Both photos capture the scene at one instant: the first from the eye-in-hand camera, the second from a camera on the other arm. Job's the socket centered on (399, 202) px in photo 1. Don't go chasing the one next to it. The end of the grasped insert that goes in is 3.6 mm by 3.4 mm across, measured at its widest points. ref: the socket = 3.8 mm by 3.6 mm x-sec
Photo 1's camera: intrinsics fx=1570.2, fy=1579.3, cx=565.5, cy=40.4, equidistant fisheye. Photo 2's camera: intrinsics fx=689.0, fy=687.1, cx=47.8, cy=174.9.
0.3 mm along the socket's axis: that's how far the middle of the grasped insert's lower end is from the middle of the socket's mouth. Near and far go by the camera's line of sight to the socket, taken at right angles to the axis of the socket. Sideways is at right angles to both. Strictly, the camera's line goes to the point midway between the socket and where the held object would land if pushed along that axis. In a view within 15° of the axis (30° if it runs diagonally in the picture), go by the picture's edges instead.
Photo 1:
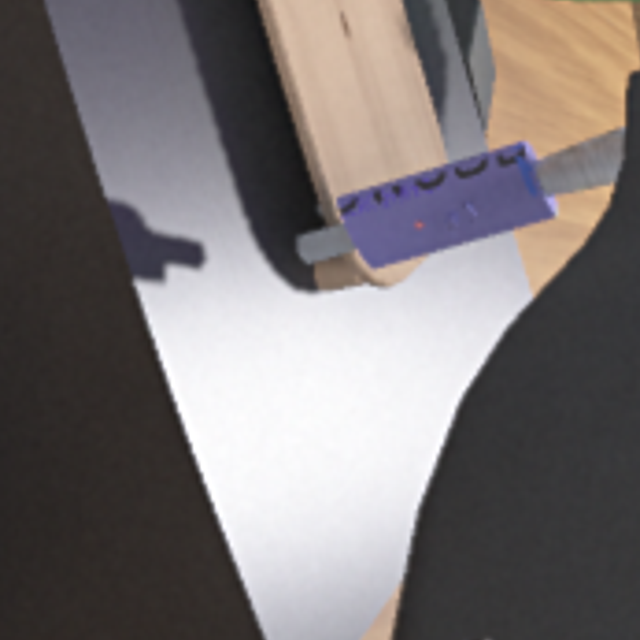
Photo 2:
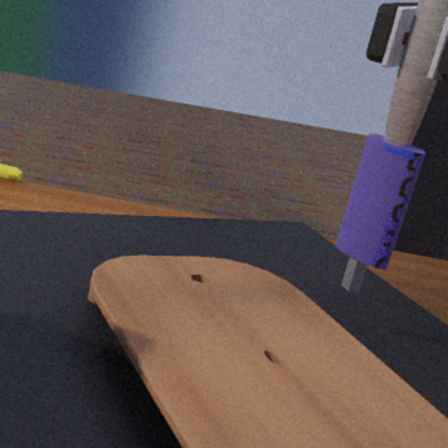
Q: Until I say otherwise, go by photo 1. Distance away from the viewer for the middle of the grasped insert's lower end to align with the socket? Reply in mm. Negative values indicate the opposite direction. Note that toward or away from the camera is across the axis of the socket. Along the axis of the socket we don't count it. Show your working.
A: Photo 1: leading end at (303, 249), socket at (399, 202)
Photo 2: leading end at (350, 287), socket at (199, 278)
Let g be the gap along the axis, d the offset away from photo 1's camera, and s the offset downward in photo 1
s ≈ 3.3 mm
In photo 1 it looks -12.7 mm out along the axis: 0.92 g + 0.4 d = -12.7
In photo 2 it looks 29.3 mm across the axis (right is positive): -0.94 d - 0.34 s = 29.3
Solving: g = 0.3 mm, d = -32.4 mm
Final answer: 32.4

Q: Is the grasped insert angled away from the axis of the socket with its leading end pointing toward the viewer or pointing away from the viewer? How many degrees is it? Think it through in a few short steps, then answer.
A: If it were straight, the grasped insert would be seen about 63° from end-on
It's seen about 66° from end-on
Its back end leans 66 - 63 = 3° away from the viewer, so its leading end points toward the viewer
Final answer: Toward, 3°

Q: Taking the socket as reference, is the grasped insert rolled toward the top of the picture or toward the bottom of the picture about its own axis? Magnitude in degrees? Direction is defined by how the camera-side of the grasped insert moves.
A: Can't tell exactly from this view: probably between 13° down and 44° down. A closer look or another angle would help.

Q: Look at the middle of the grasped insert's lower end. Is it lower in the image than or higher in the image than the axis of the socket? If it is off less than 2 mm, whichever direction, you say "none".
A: Lower
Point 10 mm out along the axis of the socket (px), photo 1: (463, 188)
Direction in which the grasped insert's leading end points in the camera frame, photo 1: [-0.93, 0.30, 0.22]
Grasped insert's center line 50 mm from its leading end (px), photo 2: (427, 44)
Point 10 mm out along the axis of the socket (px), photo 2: (211, 231)
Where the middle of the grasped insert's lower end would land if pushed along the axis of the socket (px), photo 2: (350, 289)
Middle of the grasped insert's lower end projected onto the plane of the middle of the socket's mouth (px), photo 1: (301, 249)
